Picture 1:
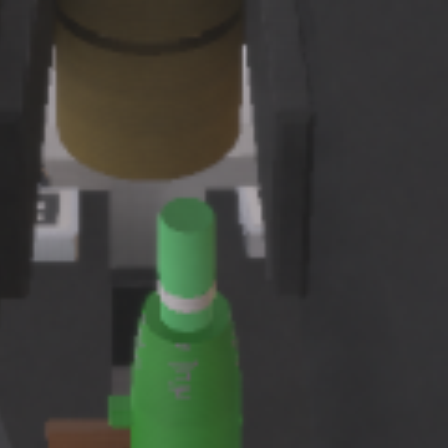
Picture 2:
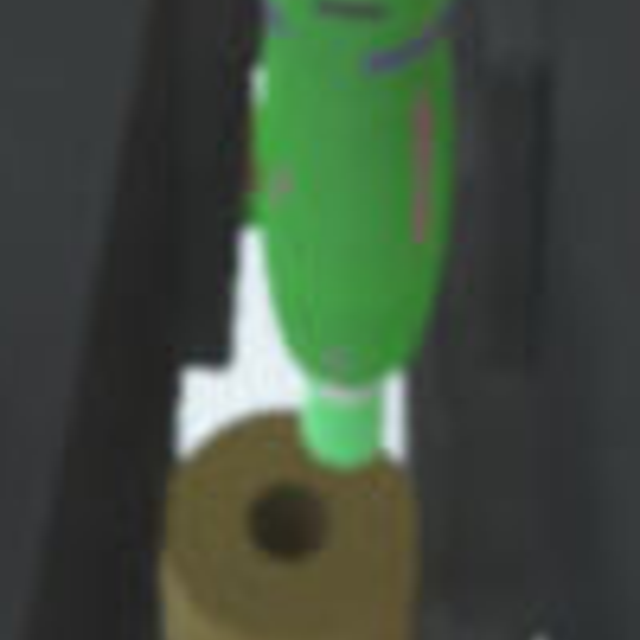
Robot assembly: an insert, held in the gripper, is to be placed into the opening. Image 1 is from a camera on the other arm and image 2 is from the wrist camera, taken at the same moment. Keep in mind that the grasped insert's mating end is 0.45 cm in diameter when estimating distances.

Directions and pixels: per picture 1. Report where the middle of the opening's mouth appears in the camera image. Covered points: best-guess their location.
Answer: [148, 122]
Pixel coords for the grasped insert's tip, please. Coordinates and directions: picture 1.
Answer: [187, 214]
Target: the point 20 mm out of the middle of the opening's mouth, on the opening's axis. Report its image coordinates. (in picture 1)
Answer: [148, 316]
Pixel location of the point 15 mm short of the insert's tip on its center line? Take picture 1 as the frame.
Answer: [186, 352]
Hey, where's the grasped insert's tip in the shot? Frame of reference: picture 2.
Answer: [345, 430]
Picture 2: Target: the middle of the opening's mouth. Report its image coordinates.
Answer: [289, 521]
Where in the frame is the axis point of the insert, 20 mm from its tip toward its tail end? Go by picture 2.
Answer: [351, 224]
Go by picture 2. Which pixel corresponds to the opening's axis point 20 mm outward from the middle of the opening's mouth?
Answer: [288, 324]
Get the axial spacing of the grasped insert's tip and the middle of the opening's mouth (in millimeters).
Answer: 8.8 mm
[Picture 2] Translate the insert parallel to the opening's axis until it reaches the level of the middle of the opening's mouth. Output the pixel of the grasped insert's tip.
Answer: [344, 512]
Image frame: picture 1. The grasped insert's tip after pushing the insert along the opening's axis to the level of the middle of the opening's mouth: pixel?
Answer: [188, 126]
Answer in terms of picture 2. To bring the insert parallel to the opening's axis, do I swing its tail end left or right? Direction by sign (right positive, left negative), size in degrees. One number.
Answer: -0.4
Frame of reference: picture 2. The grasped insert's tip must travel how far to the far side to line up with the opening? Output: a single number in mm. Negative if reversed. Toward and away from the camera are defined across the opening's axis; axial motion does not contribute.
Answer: -0.5
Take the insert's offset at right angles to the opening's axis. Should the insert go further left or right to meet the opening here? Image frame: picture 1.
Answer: left
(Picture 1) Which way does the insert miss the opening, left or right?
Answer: right
